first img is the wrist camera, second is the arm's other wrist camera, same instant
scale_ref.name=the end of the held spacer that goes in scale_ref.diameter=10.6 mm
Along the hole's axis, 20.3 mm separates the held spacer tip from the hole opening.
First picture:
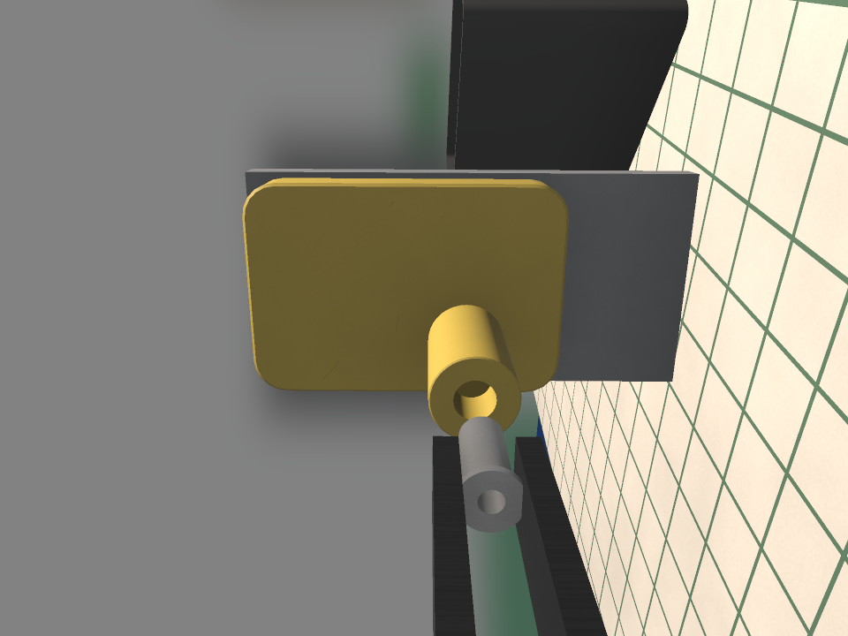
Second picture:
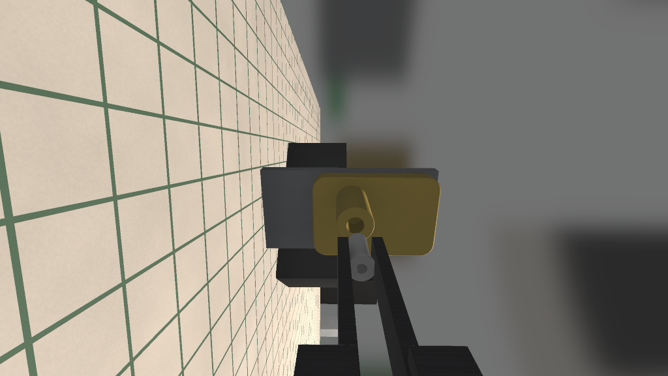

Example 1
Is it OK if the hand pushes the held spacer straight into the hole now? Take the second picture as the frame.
Yes. It's lined up and straight, so push it straight in.
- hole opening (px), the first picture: (474, 400)
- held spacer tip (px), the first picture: (480, 436)
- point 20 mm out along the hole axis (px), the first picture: (480, 436)
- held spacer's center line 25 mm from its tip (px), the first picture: (490, 496)
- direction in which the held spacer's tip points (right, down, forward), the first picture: [0.00, -0.31, 0.95]
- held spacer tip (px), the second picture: (357, 241)
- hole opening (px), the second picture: (355, 225)
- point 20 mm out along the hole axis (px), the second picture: (357, 240)
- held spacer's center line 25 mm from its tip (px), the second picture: (361, 266)
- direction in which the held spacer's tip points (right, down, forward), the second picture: [0.01, -0.31, 0.95]
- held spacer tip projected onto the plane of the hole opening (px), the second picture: (355, 225)
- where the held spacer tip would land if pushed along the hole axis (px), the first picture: (475, 399)
